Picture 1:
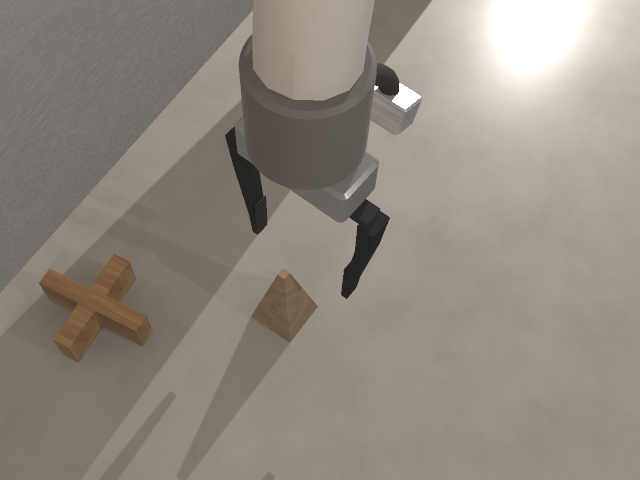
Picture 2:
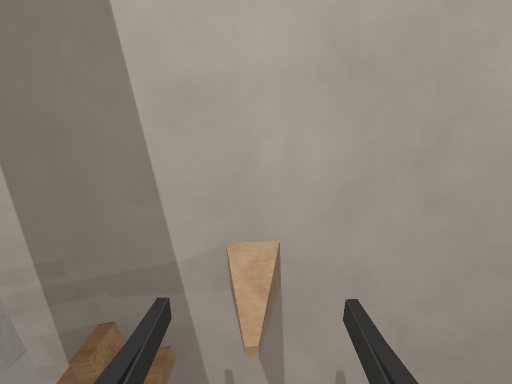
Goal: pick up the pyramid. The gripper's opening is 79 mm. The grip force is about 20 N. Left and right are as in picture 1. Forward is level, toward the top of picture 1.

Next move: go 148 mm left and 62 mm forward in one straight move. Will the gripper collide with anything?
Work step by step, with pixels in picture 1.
Path of the gripper's tip: (303, 259) to (114, 185)
Height above the table: 64 mm to 64 mm
After 40 mm, a finger hits the pyramid at (291, 275).
Answer: Yes
